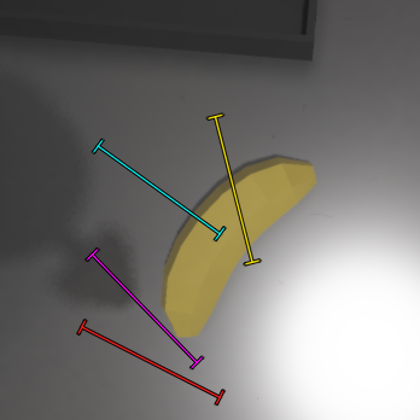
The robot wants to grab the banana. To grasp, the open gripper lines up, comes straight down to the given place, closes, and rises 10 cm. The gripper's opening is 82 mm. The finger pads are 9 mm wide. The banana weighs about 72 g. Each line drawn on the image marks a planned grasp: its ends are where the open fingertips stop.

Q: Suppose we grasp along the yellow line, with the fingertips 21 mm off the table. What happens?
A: It slips out of the fingers as they lift.
